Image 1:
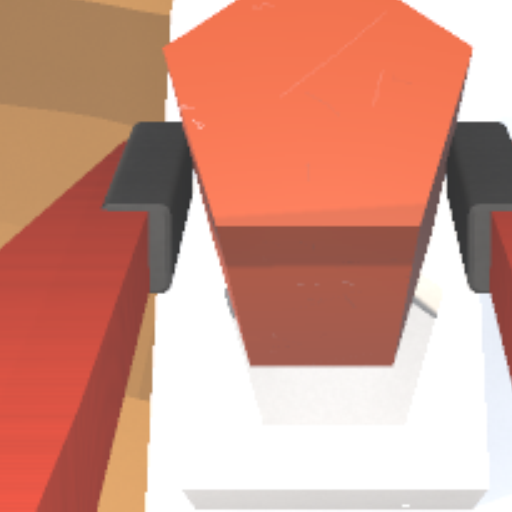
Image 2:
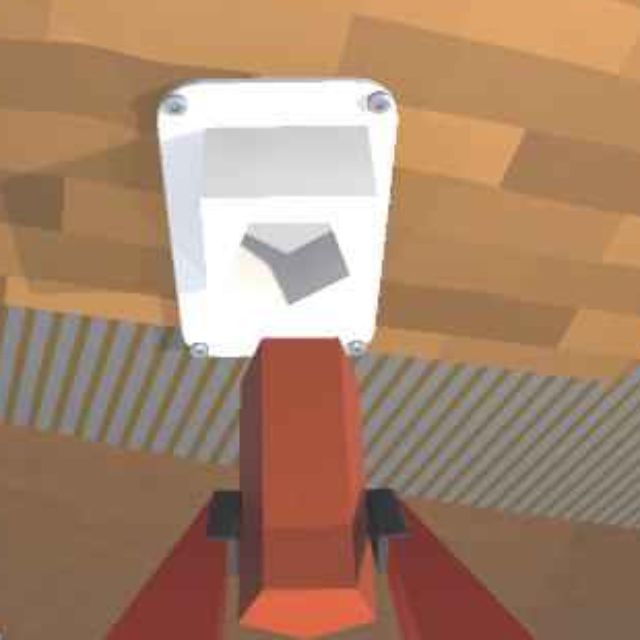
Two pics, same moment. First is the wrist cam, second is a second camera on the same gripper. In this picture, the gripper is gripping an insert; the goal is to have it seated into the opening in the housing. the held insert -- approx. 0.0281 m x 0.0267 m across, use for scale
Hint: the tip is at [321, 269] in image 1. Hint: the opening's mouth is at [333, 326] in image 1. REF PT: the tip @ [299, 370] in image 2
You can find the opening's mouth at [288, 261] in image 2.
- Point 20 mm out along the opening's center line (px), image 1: [334, 293]
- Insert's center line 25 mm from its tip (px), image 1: [320, 211]
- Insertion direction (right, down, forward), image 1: [0.01, 0.46, 0.89]
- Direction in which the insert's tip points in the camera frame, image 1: [0.01, 0.47, 0.88]
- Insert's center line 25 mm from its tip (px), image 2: [302, 460]
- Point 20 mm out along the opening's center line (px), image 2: [290, 320]
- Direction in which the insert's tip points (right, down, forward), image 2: [0.00, -0.75, 0.66]
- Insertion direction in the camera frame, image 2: [0.00, -0.75, 0.66]
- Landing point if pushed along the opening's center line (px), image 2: [295, 259]
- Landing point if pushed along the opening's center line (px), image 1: [322, 330]
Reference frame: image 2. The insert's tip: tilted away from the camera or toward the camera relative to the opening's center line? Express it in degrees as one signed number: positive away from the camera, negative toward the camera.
-0.1
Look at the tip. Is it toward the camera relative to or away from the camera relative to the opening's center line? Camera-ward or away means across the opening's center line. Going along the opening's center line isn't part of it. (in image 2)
Toward
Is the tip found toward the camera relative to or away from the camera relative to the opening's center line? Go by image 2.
Toward
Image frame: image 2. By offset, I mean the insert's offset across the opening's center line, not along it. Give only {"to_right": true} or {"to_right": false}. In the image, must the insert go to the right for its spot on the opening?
{"to_right": false}
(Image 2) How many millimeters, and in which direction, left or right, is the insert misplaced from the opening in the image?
1.7 mm, right
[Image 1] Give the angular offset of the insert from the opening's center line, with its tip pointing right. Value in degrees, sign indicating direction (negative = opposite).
0.0
